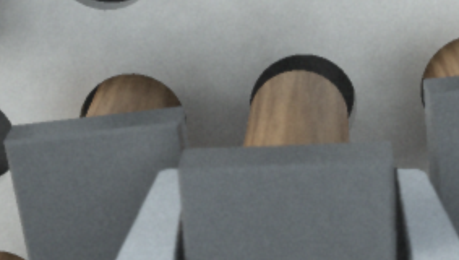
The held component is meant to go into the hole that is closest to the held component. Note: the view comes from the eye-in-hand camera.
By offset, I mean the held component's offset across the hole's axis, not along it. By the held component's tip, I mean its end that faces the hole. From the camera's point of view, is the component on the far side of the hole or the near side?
The near side

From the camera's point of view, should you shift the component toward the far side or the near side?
The far side

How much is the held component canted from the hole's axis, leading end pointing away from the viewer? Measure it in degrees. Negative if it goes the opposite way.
1

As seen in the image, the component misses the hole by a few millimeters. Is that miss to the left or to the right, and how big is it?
To the left, 0.9 mm

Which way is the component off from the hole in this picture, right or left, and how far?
Left, 0.9 mm

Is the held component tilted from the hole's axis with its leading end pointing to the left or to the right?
right

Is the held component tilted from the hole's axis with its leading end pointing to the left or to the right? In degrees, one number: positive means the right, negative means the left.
3

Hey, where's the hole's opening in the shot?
(303, 106)

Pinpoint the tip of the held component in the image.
(298, 118)

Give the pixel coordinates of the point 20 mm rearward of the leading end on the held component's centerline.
(295, 167)

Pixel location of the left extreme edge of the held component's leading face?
(249, 123)

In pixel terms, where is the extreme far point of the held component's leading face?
(304, 164)

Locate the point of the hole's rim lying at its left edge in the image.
(250, 112)

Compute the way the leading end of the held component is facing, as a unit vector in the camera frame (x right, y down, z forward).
[0.03, -0.37, 0.93]

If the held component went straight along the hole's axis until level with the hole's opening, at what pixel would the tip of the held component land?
(296, 95)

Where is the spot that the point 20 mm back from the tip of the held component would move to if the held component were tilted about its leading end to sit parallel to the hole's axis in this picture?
(304, 168)
